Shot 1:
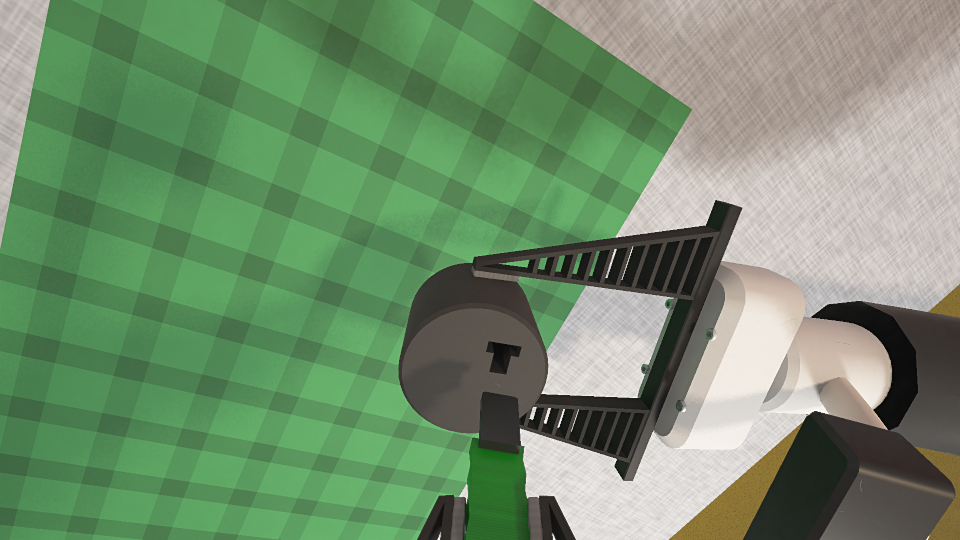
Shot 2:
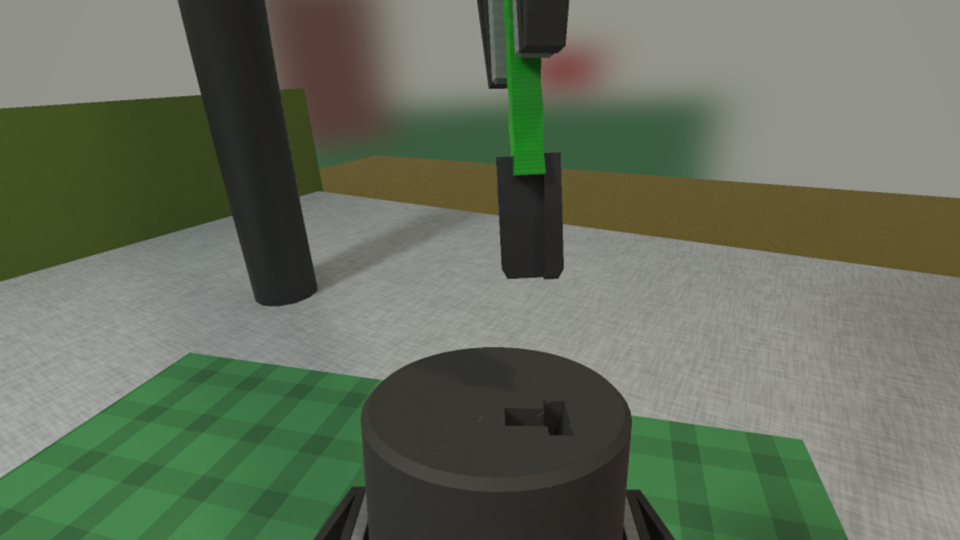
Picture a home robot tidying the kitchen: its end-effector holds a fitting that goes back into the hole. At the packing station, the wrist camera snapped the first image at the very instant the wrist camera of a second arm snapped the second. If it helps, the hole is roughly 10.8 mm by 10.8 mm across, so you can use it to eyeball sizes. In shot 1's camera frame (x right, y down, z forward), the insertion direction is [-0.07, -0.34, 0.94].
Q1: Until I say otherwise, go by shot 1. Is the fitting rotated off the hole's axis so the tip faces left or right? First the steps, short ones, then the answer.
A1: Tip at (496, 405)
30 mm back along its center line: (496, 496)
If it were straight, that would be at (508, 491)
The difference has a component of 12.4 px left
At about 4.74 px/mm, that's 12.4 / 4.74 = 2.6 mm
Its tail end leans asin(2.6 / 30) = 5° that way, so its tip points right
Final answer: right
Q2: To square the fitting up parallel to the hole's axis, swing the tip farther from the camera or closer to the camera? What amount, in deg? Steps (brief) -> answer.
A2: Tip at (496, 405)
30 mm back along its center line: (496, 496)
If it were straight, that would be at (508, 491)
The difference has a component of 3.1 px farther from the camera
At about 3.67 px/mm, that's 3.1 / 3.67 = 0.8 mm
Its tail end leans asin(0.8 / 30) = 2° that way, so its tip points closer to the camera
Final answer: 2 degrees farther
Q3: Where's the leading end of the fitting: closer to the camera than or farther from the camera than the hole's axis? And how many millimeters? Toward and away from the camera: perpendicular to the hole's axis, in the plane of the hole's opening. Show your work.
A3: Shot 1: tip at (496, 405), hole at (501, 358)
Shot 2: tip at (530, 276), hole at (536, 416)
Let g be the gap along the axis, d the offset away from shot 1's camera, and s the offset to the right in shot 1
s ≈ -3.6 mm
In shot 1 it looks 12.1 mm out along the axis: 0.51 g + 0.86 d + 0.02 s = 12.1
In shot 2 it looks 22.1 mm out along the axis: 0.86 g - 0.23 d - 0.46 s = 22.1
Solving: g = 23.8 mm, d = 0.0 mm
Final answer: 0.0 mm
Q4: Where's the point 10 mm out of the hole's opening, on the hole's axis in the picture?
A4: (504, 375)
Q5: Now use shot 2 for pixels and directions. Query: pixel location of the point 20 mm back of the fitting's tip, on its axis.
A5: (525, 151)
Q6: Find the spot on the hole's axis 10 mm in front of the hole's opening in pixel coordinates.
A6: (538, 362)
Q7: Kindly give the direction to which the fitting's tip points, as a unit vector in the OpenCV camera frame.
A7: [0.05, 0.98, 0.17]
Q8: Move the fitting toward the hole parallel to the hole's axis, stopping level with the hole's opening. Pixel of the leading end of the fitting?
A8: (527, 406)
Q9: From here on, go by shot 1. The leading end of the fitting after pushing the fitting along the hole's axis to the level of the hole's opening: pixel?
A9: (490, 360)
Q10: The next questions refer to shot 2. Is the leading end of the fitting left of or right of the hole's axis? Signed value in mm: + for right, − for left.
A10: -1.6
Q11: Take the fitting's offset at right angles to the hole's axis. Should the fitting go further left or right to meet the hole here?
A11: right
